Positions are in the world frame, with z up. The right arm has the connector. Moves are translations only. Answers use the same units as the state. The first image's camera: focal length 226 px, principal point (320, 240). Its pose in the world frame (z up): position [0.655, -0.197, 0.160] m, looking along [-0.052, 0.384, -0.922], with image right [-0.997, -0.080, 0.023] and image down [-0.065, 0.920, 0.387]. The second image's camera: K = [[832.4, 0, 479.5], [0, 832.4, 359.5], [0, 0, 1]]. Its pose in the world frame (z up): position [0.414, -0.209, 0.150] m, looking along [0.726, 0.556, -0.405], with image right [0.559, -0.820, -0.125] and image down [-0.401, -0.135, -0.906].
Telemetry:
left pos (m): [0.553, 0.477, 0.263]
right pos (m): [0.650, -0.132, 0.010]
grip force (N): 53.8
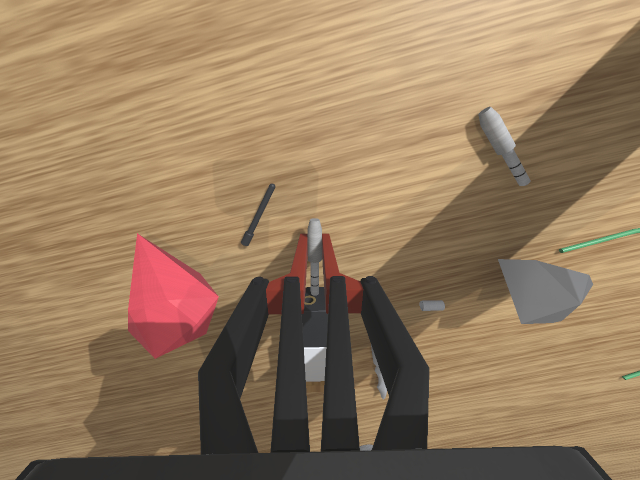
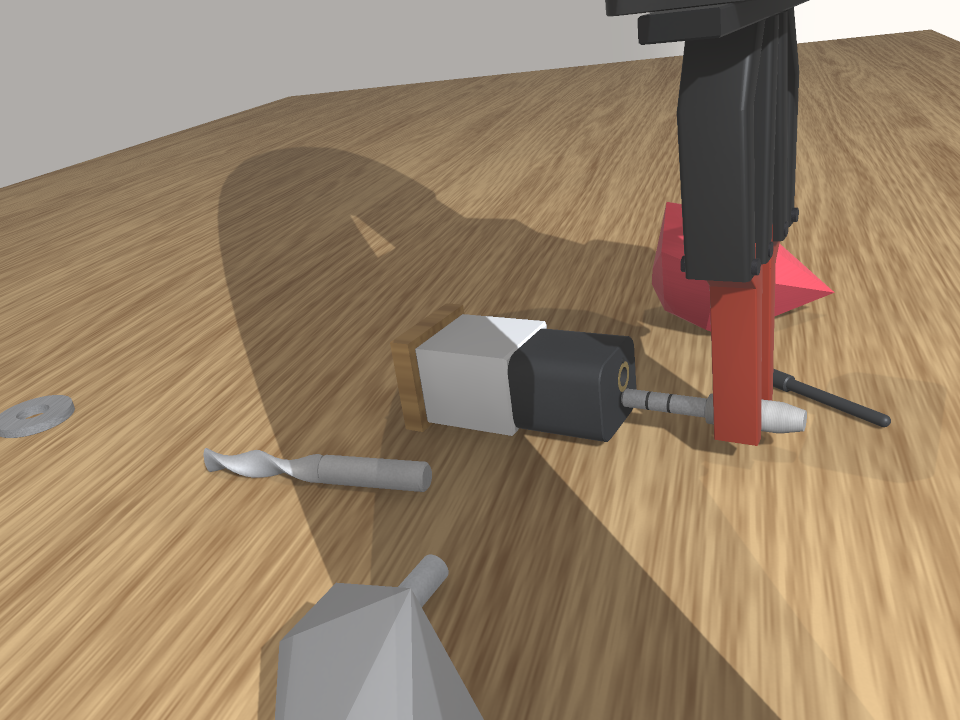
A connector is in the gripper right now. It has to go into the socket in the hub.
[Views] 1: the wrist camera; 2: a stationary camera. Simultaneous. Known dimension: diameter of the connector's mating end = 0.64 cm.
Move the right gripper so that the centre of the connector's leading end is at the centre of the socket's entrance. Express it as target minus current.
[0.004, 0.002, 0.006]
